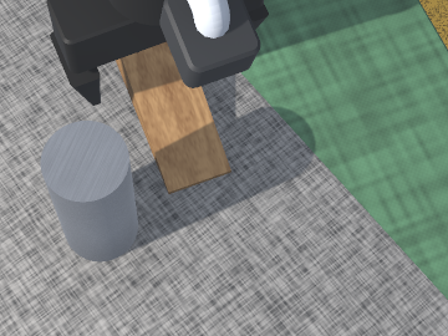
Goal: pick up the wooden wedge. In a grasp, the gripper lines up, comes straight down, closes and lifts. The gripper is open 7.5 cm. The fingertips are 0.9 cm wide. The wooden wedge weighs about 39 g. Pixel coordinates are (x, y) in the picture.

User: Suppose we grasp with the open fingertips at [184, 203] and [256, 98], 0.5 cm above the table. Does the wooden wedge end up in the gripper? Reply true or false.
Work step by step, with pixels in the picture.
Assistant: Way in: clear.
The fingers overlap it by 0.4 cm from their tips.
They meet a corner or a slope.
That's too steep for friction to hold.
Answer: false
